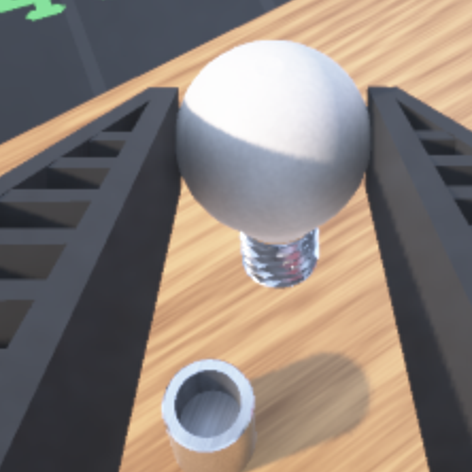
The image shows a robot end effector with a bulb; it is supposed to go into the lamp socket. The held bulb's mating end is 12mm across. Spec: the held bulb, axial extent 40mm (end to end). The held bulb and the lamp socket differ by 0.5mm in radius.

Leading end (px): (280, 258)
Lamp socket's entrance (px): (207, 403)
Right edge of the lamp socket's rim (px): (241, 399)
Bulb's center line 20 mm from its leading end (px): (275, 174)
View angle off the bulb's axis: 35°
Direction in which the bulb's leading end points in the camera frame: [0.02, 0.74, 0.67]
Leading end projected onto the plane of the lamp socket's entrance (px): (279, 370)
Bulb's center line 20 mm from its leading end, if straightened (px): (281, 192)

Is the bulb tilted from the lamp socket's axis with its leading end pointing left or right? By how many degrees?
Right, 1°

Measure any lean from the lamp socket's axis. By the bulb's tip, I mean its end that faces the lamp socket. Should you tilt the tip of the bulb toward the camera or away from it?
away

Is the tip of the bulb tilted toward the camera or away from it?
toward

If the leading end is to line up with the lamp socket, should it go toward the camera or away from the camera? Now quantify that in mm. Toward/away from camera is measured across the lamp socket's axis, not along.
Toward, 5 mm

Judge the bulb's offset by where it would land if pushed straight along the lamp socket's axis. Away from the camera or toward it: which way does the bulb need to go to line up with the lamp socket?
toward

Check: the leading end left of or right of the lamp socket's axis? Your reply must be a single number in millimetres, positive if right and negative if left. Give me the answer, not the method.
+14
